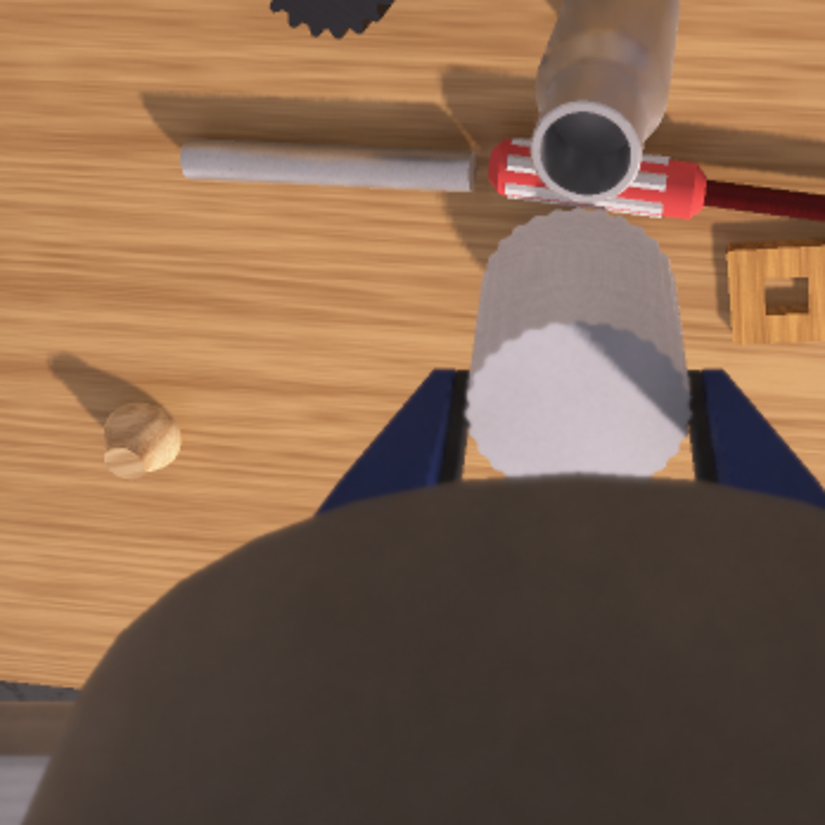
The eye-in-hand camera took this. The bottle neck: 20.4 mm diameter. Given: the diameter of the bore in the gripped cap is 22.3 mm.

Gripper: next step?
Swing the gripped cap's rear end 7 degrees to the left, pivoting on its leading end. Shift the gripped cap 4.1 mm to the left and 4.5 mm further from the camera. Then guide it straight on.

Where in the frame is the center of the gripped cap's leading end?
(578, 293)

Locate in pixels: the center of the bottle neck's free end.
(585, 154)

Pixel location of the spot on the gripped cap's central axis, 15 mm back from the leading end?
(578, 355)

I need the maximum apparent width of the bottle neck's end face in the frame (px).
108 px

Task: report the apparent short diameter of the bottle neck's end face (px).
96 px

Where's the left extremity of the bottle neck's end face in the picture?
(532, 141)

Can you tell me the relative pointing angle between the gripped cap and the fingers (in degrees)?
0 degrees

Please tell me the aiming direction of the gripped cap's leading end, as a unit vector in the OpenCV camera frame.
[0.00, -0.56, 0.83]

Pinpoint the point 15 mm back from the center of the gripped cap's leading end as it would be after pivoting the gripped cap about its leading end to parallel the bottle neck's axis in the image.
(565, 355)

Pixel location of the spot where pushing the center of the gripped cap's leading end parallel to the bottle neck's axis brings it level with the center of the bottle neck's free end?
(612, 137)
